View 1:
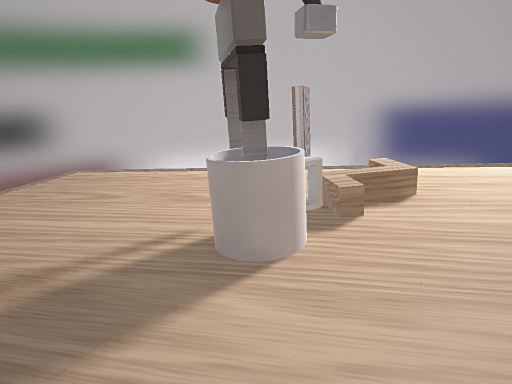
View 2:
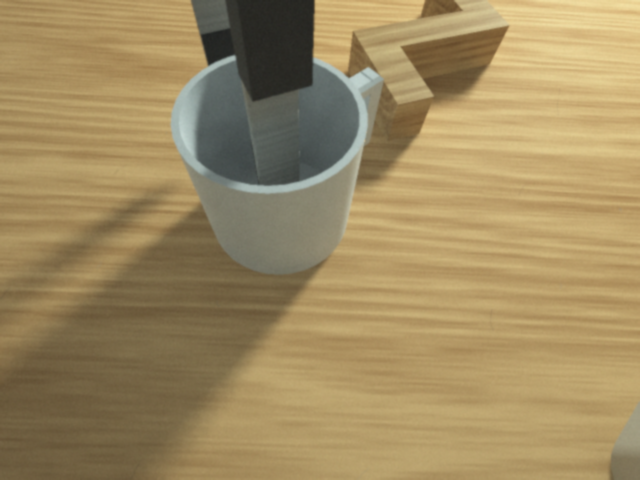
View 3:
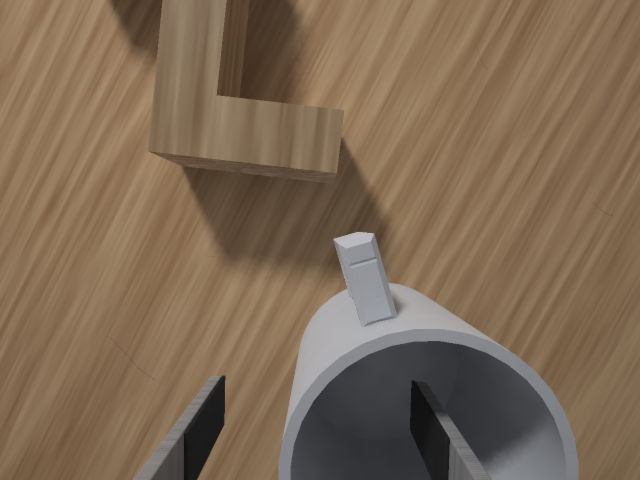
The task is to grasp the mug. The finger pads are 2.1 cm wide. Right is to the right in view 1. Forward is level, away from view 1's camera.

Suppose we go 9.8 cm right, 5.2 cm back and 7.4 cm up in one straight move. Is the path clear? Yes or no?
No
